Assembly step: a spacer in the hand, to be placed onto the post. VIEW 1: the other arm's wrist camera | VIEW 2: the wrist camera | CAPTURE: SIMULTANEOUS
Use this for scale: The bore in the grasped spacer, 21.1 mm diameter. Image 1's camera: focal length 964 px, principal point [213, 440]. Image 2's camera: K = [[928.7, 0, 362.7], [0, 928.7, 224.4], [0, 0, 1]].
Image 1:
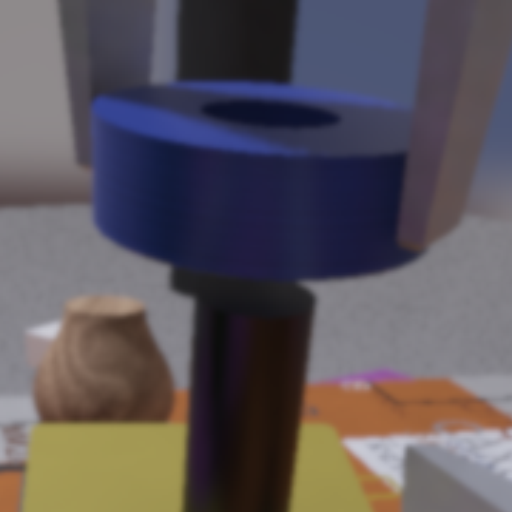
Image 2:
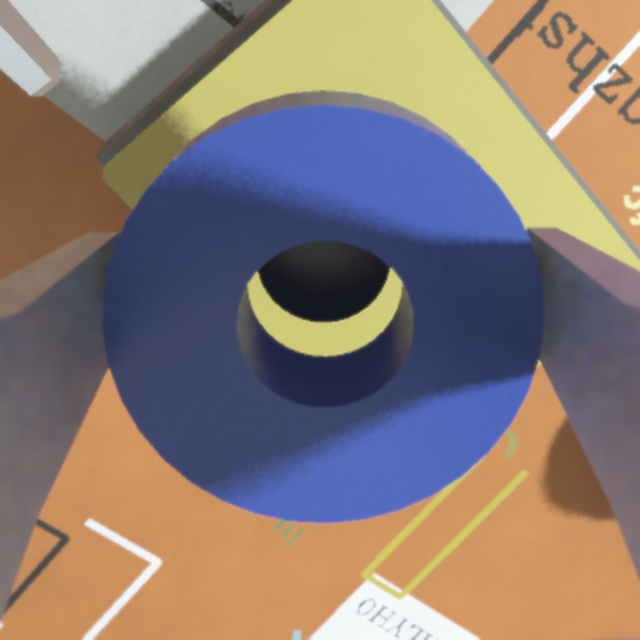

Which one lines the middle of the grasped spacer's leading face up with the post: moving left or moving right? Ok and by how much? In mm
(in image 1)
right, 0.1 mm
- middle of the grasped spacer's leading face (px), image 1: [261, 223]
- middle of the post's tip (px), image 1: [255, 294]
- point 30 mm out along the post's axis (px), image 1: [272, 102]
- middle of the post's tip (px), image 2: [323, 259]
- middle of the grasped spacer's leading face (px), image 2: [325, 283]
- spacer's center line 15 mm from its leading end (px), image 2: [325, 321]
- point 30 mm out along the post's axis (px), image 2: [323, 330]
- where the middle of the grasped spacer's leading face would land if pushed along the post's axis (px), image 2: [325, 260]
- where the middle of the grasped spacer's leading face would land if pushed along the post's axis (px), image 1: [254, 293]

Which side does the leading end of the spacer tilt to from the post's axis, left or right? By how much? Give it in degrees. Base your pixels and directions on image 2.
0°
